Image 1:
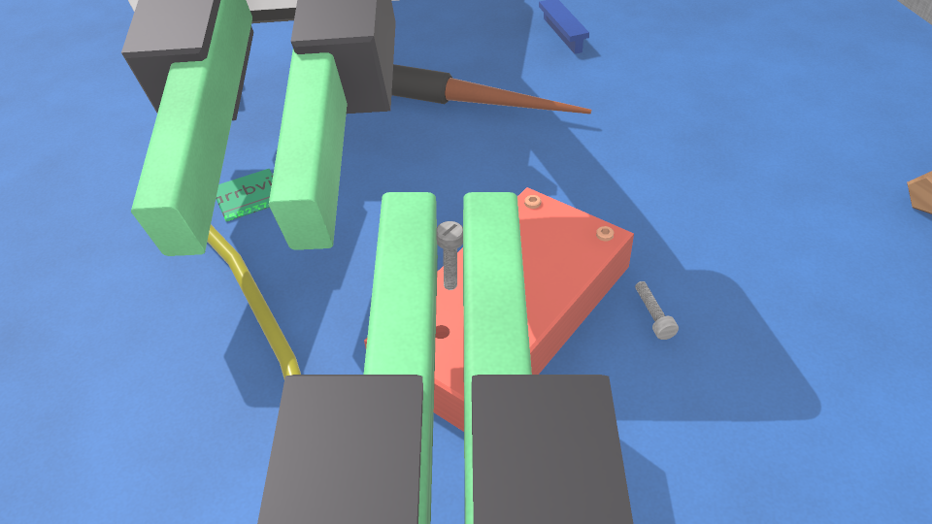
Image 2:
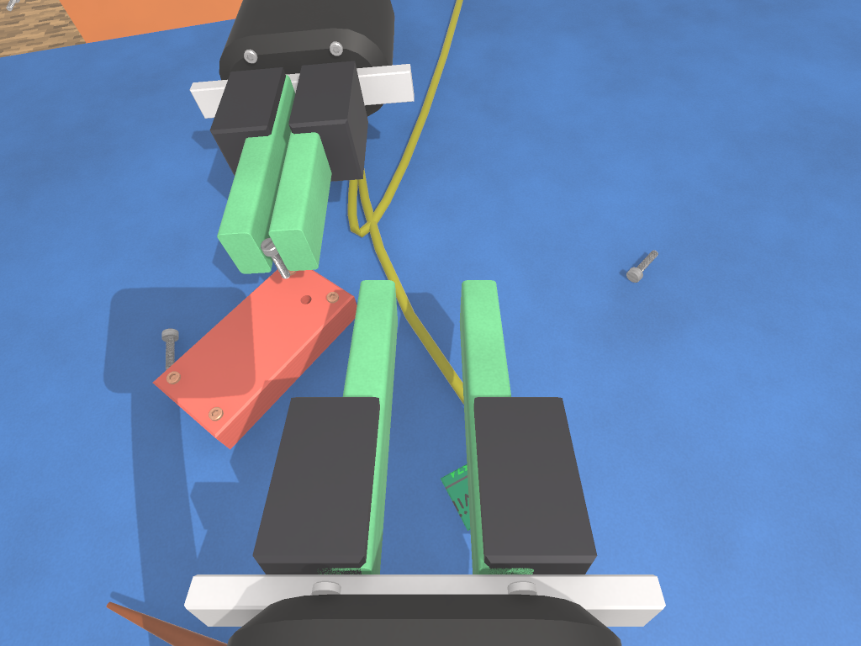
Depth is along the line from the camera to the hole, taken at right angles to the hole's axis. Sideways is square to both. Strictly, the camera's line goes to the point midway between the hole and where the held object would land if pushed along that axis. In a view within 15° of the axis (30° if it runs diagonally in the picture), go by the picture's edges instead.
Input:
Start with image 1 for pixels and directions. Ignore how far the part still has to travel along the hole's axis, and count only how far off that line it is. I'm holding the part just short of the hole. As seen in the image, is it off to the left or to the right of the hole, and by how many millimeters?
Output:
To the right, 3.0 mm

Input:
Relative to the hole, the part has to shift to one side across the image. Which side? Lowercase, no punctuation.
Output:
left

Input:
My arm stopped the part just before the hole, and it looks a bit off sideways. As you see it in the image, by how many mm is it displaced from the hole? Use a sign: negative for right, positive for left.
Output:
-3.0 mm

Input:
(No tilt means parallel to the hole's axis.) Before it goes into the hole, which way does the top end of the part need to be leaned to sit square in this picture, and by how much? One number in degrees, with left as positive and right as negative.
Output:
2°

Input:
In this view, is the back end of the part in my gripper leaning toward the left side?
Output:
No
